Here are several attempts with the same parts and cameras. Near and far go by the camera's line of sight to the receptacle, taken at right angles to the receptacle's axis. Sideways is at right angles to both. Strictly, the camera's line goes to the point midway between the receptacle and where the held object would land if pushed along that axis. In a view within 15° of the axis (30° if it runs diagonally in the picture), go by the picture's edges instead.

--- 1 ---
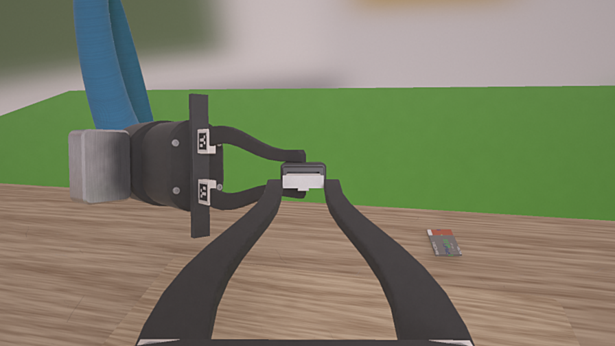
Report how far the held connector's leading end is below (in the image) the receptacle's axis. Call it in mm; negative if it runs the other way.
0.0
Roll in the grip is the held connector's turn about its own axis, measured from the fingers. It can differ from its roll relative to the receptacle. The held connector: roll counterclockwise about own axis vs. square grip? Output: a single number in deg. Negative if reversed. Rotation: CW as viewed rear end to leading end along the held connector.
0.0
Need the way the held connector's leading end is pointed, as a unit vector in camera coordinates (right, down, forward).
[0.02, -0.04, 1.00]

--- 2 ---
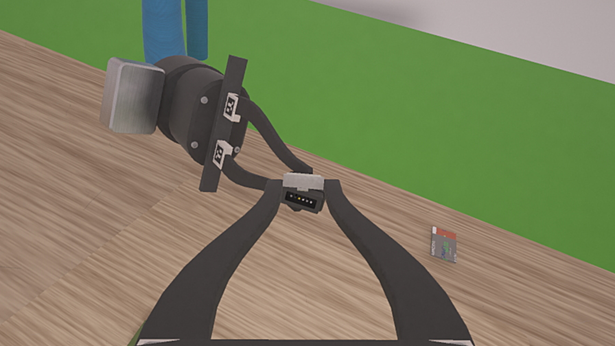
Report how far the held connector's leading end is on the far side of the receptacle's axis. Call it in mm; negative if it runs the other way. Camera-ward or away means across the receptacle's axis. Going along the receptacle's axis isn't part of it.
-13.9
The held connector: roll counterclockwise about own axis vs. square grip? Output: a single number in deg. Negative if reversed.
-5.0
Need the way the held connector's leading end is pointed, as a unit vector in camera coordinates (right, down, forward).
[0.02, -0.04, 1.00]

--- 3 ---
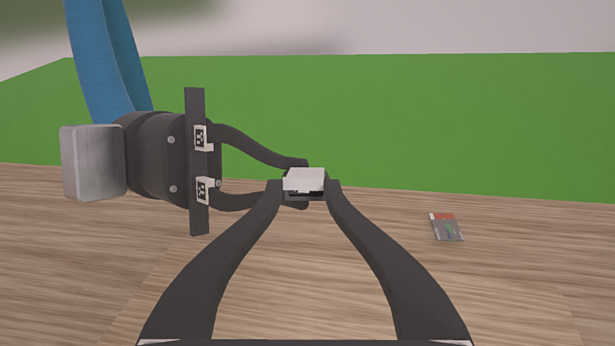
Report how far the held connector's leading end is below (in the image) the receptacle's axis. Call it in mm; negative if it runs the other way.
-8.8
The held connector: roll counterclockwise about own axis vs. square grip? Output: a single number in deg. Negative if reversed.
2.1
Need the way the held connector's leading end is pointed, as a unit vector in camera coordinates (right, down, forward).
[0.14, -0.30, 0.94]

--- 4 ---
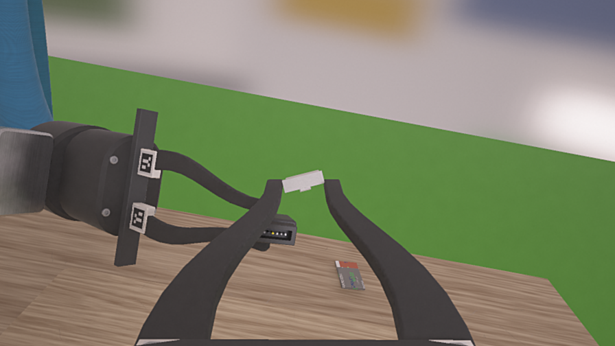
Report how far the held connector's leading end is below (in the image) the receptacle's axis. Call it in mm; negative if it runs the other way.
-26.3
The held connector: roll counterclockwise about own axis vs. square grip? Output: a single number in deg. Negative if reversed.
13.9
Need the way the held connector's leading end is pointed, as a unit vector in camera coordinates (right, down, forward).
[0.02, -0.04, 1.00]

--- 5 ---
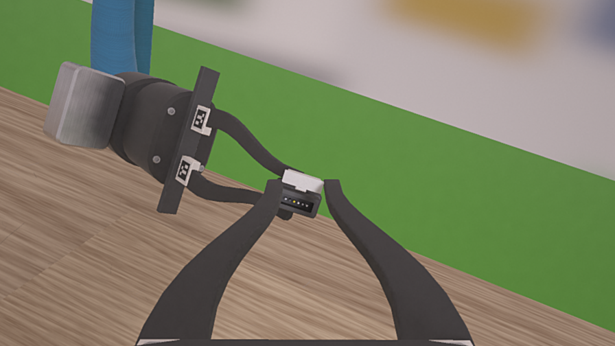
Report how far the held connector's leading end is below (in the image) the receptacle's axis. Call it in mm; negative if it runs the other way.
-10.9
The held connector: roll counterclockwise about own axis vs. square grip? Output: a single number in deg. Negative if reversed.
-17.8
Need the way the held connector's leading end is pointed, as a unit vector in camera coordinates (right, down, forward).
[0.02, -0.04, 1.00]

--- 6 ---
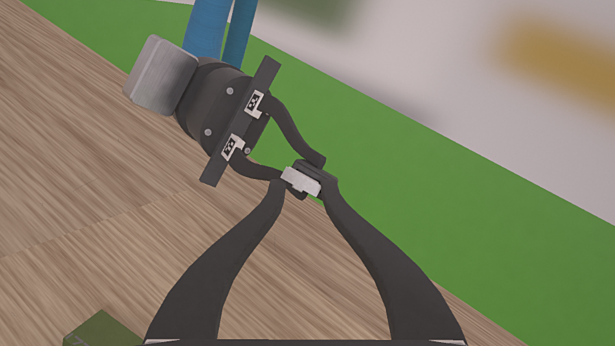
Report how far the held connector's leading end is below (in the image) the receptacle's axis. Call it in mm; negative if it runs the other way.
-1.2
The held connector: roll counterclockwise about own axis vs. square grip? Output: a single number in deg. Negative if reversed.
-29.1
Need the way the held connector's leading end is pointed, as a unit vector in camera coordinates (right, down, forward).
[0.02, -0.04, 1.00]

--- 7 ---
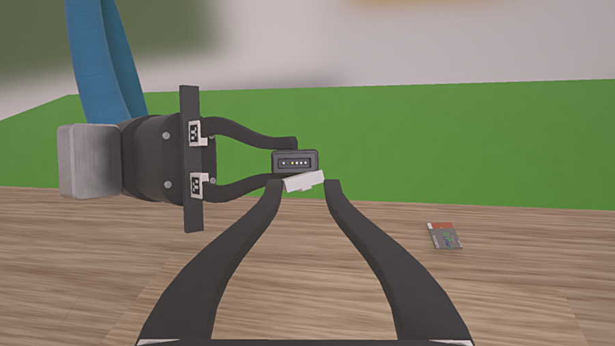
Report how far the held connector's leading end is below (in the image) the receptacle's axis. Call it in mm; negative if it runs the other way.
7.6
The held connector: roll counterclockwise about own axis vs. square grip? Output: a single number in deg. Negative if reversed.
15.0
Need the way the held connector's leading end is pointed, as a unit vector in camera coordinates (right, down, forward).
[-0.28, 0.04, 0.96]

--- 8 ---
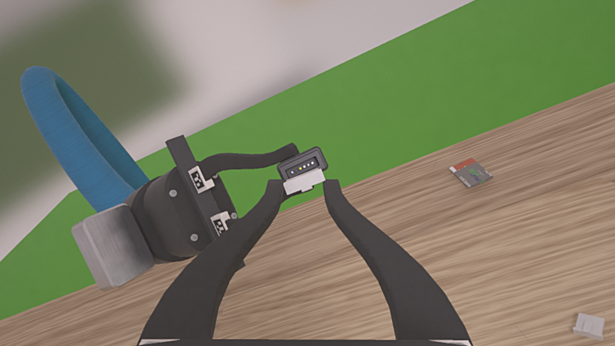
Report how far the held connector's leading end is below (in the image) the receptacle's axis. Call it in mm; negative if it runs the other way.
4.7
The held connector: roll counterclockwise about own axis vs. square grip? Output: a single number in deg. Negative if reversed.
20.8
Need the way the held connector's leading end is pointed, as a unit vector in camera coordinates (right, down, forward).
[0.02, -0.04, 1.00]
